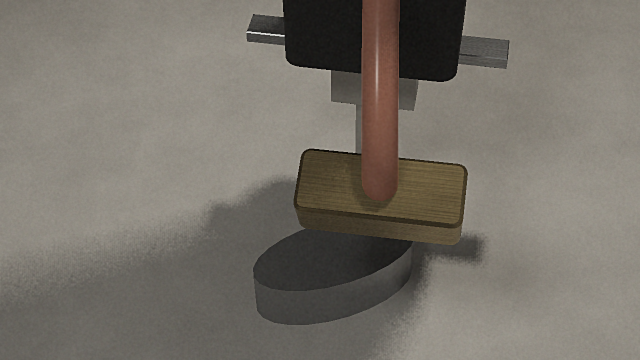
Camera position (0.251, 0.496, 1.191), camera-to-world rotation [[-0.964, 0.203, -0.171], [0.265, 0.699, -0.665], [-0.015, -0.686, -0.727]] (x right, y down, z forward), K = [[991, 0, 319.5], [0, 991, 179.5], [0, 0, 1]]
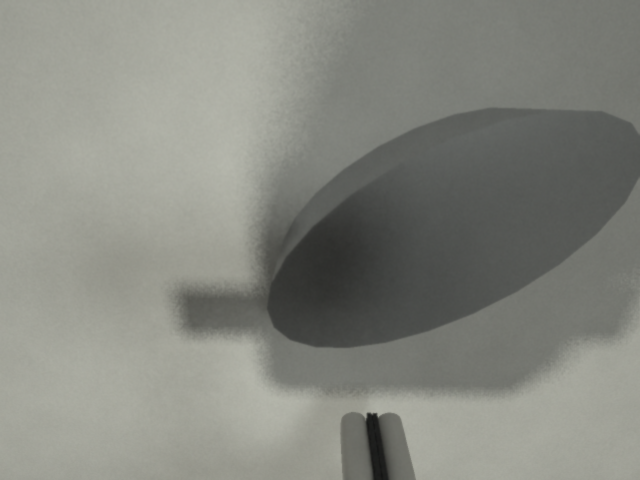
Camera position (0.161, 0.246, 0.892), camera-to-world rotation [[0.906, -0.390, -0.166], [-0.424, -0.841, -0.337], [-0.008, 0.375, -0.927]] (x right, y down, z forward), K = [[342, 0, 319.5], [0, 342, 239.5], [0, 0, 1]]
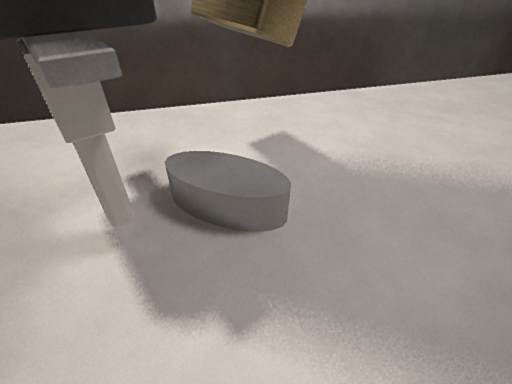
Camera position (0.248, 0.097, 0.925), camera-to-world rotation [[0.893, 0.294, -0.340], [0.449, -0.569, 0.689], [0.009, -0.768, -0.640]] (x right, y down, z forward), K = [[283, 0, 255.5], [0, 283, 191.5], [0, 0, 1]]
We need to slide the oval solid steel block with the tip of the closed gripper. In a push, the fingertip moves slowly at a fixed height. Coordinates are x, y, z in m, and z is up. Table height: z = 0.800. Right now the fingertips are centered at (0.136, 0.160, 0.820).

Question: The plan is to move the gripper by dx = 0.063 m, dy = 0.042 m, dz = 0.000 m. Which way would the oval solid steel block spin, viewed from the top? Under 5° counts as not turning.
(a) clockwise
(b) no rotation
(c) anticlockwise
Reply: c

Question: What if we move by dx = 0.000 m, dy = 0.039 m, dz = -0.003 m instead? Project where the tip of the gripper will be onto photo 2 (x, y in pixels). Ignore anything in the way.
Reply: (312, 318)

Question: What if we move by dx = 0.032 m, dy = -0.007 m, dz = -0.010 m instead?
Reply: (472, 382)

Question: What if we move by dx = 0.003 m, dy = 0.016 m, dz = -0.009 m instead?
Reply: (357, 361)
